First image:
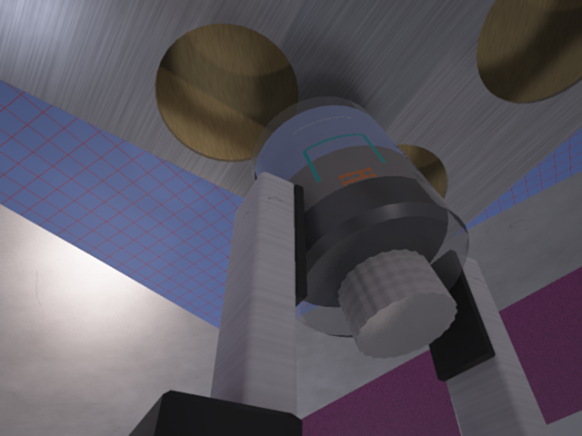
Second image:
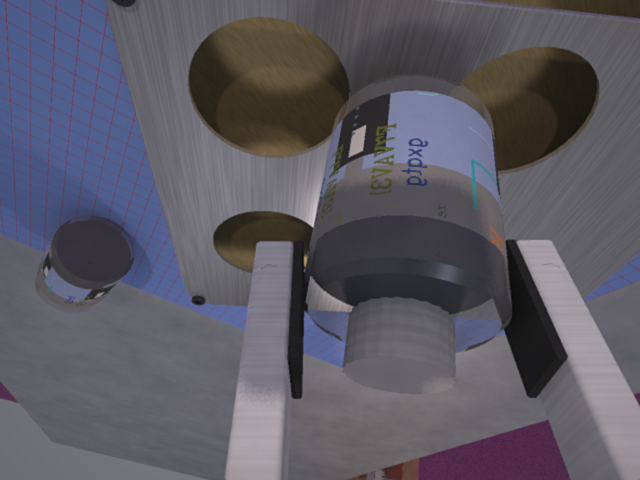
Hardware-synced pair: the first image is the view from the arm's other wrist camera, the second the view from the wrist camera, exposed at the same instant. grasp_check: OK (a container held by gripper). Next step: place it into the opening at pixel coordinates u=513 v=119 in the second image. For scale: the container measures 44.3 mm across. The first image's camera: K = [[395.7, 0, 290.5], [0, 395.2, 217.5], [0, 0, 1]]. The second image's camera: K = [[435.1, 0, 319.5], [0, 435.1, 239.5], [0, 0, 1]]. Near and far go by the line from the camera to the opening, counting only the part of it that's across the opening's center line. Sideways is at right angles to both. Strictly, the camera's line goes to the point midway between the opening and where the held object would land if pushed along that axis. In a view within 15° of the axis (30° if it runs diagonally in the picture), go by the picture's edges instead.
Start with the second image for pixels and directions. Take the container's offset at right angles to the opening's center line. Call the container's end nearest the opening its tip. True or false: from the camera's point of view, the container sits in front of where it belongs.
True
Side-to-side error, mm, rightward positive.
-29 mm
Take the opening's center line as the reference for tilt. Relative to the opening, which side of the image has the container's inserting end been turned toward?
Right
